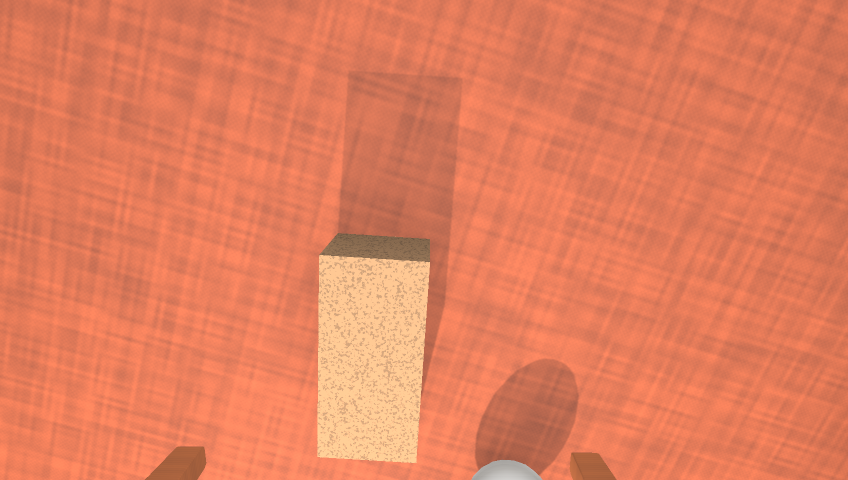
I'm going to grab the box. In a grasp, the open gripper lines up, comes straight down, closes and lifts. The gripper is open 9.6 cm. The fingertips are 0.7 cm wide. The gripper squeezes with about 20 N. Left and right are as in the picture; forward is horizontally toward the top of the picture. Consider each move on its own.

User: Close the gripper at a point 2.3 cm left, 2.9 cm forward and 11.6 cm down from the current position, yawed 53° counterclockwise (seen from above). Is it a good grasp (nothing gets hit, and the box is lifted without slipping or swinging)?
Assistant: No

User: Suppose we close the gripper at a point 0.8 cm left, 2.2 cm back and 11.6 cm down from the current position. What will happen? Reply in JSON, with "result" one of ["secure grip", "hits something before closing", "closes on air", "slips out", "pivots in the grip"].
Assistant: {"result": "secure grip"}
